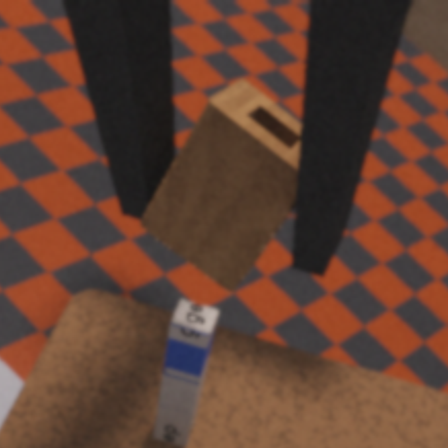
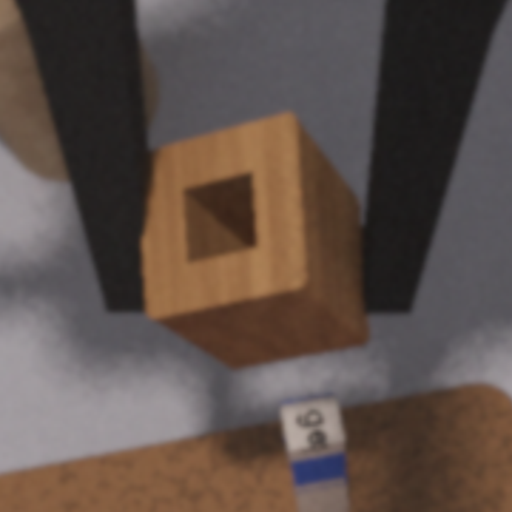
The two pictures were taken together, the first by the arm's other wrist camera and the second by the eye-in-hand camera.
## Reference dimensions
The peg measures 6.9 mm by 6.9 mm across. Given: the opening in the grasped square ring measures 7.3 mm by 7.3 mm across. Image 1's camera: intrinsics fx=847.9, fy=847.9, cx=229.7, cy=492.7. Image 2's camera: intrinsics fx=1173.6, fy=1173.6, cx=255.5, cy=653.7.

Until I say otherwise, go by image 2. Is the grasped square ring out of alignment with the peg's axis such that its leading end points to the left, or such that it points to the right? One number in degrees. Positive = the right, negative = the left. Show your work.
Leading end at [294, 285]
20 mm back along its center line: [219, 218]
If it were straight, that would be at [279, 157]
The difference has a component of 66.0 px to the left
At about 10.64 px/mm, that's 66.0 / 10.64 = 6.2 mm
Its rear end leans asin(6.2 / 20) = 18° that way, so its leading end points to the right
=> 18

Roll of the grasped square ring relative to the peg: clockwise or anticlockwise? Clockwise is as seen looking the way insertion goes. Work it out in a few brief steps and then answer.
Across its leading end, its midline runs from [225, 299] to [365, 270]
Matched to the peg, that would run from [227, 310] to [364, 258]
So it's rolled about 9° clockwise
=> Clockwise

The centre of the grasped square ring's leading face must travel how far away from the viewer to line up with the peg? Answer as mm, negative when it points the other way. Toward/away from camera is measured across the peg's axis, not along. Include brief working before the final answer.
Image 2: leading end at [294, 285], peg at [311, 421]
Image 1: leading end at [202, 242], peg at [194, 317]
Let g be the gap along the axis, d the offset away from image 2's camera, and s the offset to the right in image 2
s ≈ -0.2 mm
In image 2 it looks 14.8 mm out along the axis: 0.49 g + 0.87 d = 14.8
In image 1 it looks 11.1 mm out along the axis: 0.74 g - 0.65 d + 0.14 s = 11.1
Solving: g = 20.1 mm, d = 5.7 mm
=> -5.7

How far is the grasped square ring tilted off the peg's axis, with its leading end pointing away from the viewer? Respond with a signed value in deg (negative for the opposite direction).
14

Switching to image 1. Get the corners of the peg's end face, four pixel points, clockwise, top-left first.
[181, 299], [218, 310], [209, 335], [170, 324]

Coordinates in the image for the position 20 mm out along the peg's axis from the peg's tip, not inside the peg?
[212, 220]

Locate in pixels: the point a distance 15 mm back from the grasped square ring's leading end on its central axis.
[255, 158]

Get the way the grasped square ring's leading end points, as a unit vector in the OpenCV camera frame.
[-0.52, 0.60, 0.61]

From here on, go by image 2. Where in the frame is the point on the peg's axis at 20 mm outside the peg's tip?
[301, 330]

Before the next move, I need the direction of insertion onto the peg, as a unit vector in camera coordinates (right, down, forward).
[0.10, 0.30, 0.95]

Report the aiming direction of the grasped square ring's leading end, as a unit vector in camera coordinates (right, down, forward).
[0.38, 0.03, 0.92]

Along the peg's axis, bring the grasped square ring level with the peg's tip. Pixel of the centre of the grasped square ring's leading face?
[305, 380]

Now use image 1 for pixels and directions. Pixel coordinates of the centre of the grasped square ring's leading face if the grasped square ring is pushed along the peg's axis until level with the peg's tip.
[185, 338]

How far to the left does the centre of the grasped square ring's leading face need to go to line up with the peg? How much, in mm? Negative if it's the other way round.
-1.0
